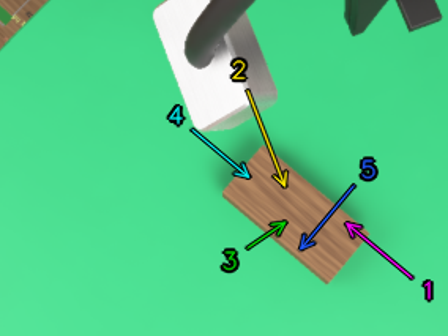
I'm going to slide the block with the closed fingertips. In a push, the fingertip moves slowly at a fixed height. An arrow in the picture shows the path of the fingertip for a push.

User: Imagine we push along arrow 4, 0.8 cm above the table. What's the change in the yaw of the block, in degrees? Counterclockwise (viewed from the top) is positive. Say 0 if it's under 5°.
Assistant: 0
